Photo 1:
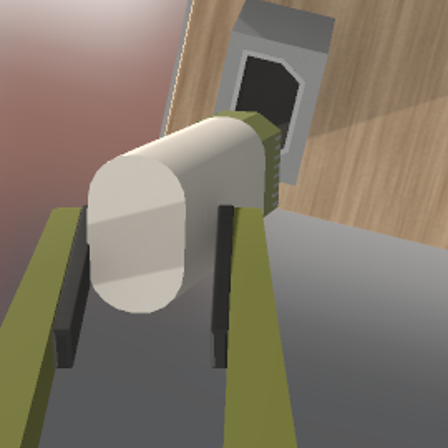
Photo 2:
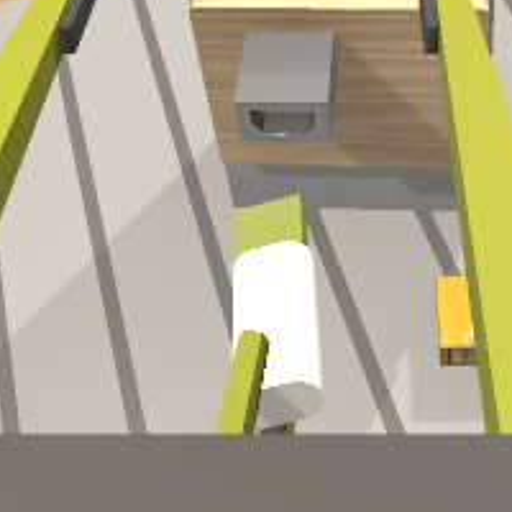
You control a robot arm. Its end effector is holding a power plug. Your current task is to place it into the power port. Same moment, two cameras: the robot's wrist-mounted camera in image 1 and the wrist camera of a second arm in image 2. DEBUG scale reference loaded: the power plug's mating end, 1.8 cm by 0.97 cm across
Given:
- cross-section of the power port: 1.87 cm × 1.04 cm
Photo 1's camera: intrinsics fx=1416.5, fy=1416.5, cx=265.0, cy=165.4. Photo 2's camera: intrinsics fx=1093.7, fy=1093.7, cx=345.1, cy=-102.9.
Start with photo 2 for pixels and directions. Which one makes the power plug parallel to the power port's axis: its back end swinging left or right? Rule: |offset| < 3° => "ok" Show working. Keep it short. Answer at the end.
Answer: Tip at (272,214)
50 mm back along its center line: (277,379)
If it were straight, that would be at (248,404)
The difference has a component of 25.2 px right
At about 4.42 px/mm, that's 25.2 / 4.42 = 5.7 mm
Its back end leans asin(5.7 / 50) = 7° that way, so its tip points left
=> left
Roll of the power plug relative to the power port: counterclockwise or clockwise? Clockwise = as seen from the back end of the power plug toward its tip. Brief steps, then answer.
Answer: Across its tip, its midline runs from (239,223) to (305,205)
Matched to the power port, that would run from (238,218) to (306,211)
So it's rolled about 12° counterclockwise
=> counterclockwise
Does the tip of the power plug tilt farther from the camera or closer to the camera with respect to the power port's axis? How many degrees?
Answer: 13° farther
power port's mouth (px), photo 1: (264,109)
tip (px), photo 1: (251,166)
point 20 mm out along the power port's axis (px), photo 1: (252,145)
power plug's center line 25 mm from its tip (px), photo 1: (207,192)
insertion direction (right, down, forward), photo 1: [0.09, -0.34, 0.93]
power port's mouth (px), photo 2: (283,122)
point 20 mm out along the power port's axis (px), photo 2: (276,182)
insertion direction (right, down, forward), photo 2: [0.06, -0.65, 0.75]
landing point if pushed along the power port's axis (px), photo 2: (283,124)
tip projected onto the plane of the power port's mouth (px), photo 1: (268,110)
